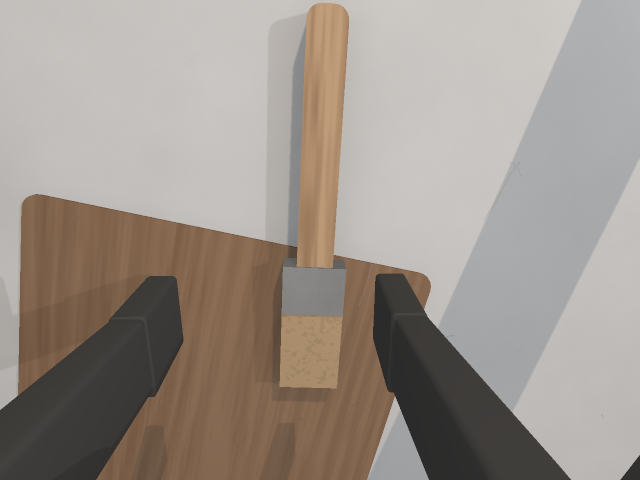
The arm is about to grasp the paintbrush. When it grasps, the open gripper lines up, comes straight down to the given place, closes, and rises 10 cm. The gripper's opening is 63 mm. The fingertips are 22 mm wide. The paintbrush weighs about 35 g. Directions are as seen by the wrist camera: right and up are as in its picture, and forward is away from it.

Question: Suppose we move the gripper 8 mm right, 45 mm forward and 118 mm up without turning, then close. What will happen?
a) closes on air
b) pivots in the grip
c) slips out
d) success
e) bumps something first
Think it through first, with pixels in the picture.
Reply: Open fingertips: (232, 18) and (378, 19)
Their height above the table: 5 mm
Way in: clear.
The fingers overlap it by 7 mm from their tips.
Width at the pads: 17 mm
Once gripped, the pads press on it head-on.
Weight: about 35 g
Center of mass: (315, 243), 99 mm horizontally from the middle of where it's gripped
The pads can hold that.
Answer: d

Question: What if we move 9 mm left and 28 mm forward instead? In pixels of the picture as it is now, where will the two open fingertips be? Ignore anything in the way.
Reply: (181, 298) and (342, 296)

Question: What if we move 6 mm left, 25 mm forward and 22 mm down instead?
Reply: (185, 358) and (349, 355)

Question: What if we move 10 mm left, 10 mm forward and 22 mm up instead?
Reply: (162, 243) and (342, 242)

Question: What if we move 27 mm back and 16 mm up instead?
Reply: (146, 264) and (386, 262)
